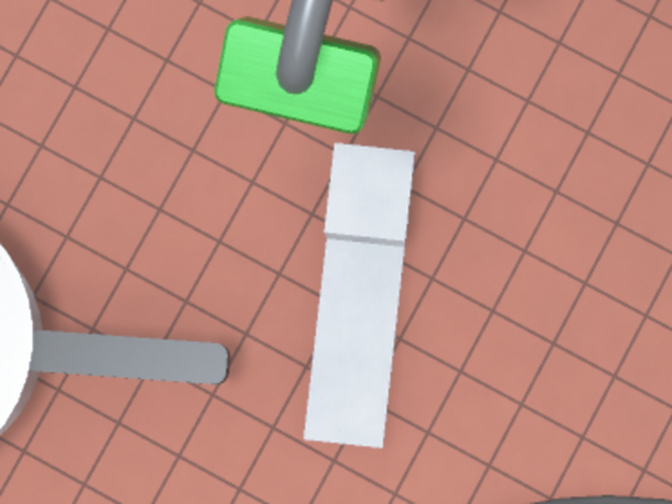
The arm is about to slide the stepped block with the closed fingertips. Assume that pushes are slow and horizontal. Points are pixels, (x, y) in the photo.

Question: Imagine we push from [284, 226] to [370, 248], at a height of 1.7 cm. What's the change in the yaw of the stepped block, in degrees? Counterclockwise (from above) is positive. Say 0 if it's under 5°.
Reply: -18
